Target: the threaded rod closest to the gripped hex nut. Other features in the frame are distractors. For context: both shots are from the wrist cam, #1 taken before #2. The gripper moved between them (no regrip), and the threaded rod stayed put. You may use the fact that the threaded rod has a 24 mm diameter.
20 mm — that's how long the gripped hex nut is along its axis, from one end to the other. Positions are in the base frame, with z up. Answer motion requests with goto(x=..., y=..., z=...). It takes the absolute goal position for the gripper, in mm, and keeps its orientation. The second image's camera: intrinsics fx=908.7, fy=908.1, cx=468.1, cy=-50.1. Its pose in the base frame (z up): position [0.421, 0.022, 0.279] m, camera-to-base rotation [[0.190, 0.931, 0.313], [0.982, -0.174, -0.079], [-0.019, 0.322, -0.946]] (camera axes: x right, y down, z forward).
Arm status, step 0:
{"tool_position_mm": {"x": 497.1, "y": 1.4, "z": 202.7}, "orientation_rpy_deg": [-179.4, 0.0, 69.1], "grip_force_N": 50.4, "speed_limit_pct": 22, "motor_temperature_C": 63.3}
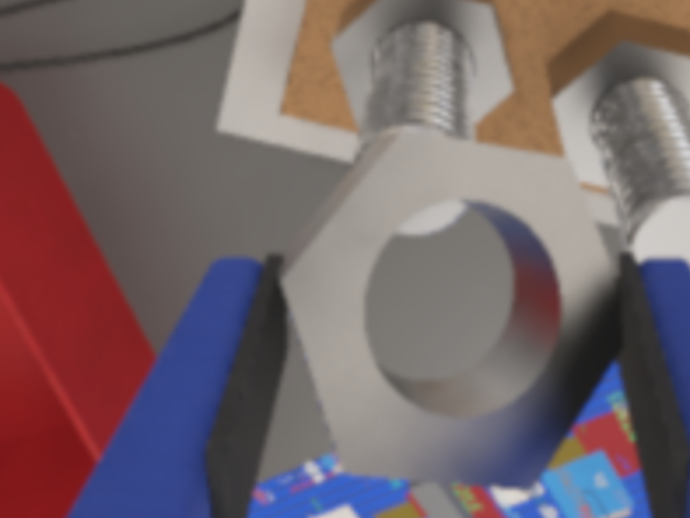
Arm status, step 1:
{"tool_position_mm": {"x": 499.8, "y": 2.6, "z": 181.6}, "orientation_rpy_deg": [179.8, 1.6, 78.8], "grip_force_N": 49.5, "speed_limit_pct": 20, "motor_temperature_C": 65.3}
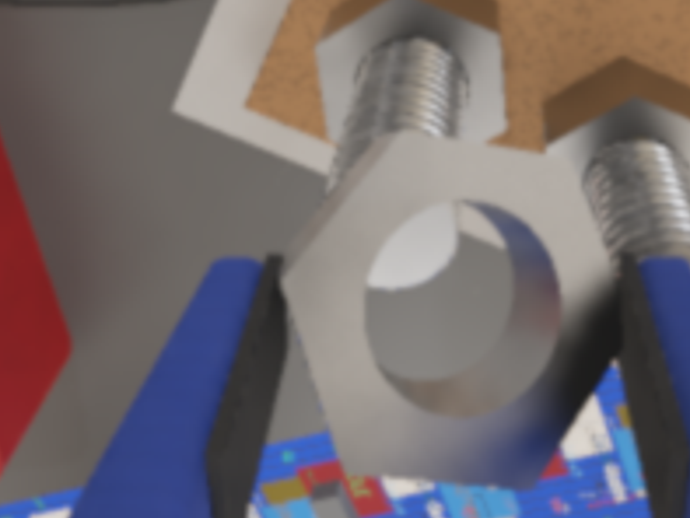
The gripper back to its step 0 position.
goto(x=497.1, y=1.4, z=202.7)
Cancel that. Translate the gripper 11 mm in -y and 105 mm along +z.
goto(x=499.8, y=-8.4, z=286.6)
